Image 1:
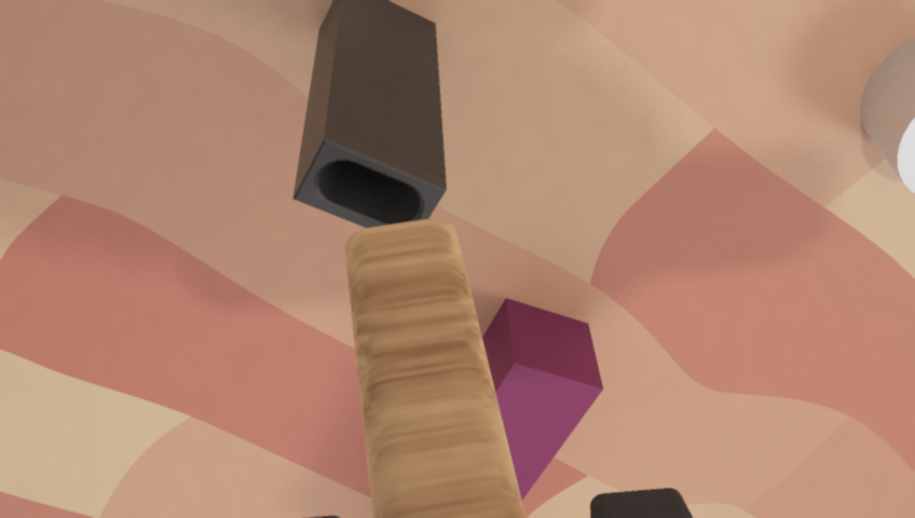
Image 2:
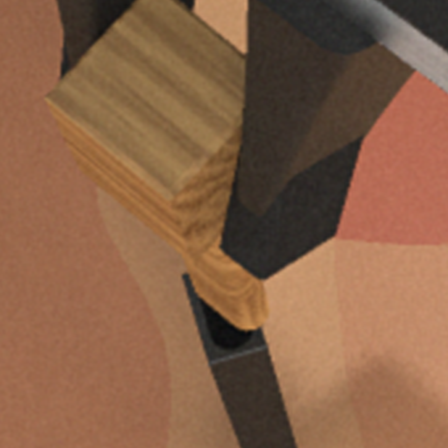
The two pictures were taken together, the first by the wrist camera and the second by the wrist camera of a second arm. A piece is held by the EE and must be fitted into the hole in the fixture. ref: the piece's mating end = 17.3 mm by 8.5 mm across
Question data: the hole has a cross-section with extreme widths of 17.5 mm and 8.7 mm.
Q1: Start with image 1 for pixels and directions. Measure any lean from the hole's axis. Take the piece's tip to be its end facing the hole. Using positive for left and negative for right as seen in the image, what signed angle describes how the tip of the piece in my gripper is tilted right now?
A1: 7°

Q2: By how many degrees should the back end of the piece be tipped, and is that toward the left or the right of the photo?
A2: 7°, toward the left.

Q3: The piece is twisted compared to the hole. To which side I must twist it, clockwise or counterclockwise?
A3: Clockwise

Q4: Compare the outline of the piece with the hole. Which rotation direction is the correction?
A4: Clockwise

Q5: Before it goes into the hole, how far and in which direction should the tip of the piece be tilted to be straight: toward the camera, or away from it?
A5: 3° away from the camera

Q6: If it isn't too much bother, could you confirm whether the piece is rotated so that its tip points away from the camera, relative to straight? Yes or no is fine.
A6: No

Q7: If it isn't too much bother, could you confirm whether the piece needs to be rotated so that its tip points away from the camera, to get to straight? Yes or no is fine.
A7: Yes

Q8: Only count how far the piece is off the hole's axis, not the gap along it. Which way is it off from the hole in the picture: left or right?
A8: Right

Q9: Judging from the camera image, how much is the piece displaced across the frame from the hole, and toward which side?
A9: 5 mm toward the right

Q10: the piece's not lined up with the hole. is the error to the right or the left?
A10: to the right
